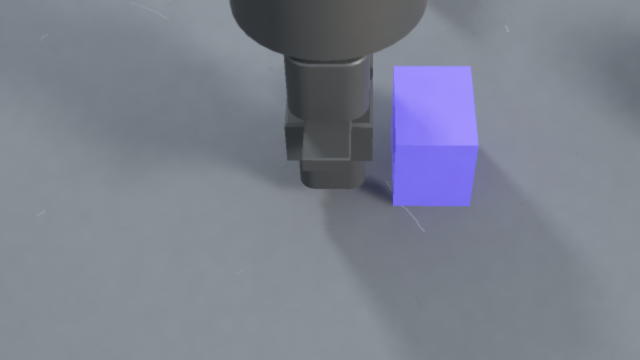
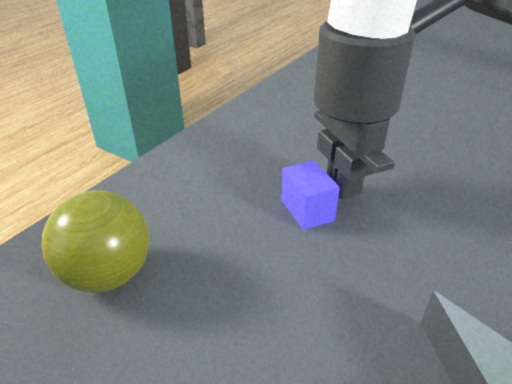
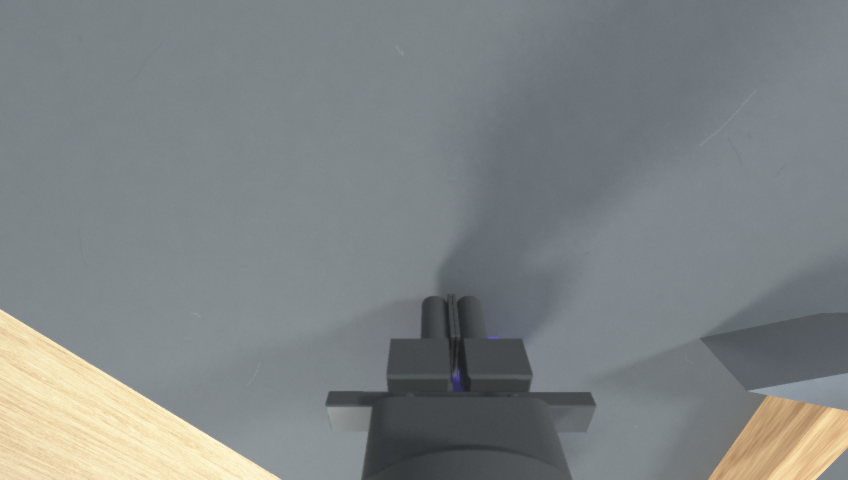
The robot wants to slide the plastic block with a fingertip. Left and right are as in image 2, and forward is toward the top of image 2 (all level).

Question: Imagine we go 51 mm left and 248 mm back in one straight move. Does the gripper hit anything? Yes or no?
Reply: Yes
